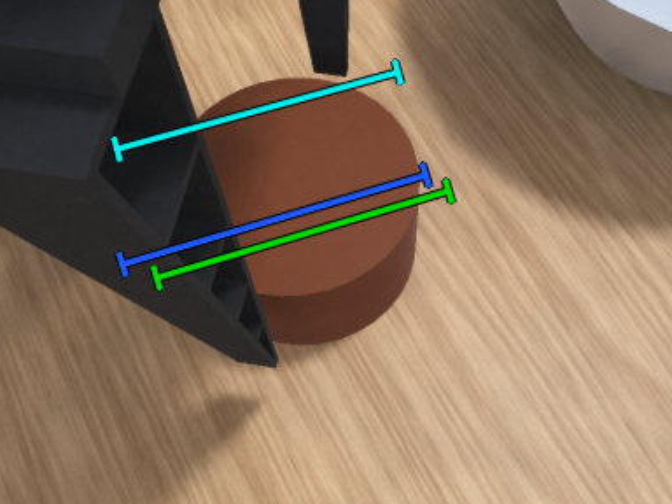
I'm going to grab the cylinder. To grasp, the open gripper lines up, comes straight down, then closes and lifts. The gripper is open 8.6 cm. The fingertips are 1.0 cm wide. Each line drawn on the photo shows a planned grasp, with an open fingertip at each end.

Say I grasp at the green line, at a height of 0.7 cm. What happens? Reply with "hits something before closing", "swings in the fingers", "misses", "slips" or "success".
success
